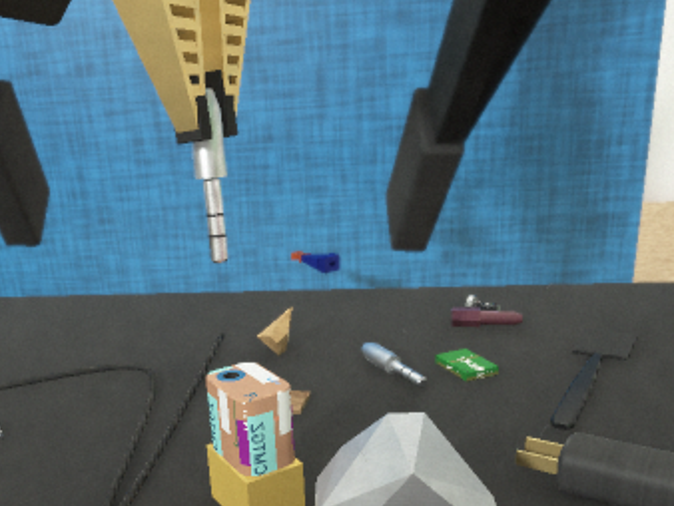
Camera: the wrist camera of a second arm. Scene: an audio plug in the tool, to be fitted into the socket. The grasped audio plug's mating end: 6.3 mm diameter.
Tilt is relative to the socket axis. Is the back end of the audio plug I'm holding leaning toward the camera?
No.
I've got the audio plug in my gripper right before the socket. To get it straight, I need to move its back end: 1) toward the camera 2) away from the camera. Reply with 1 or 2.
1
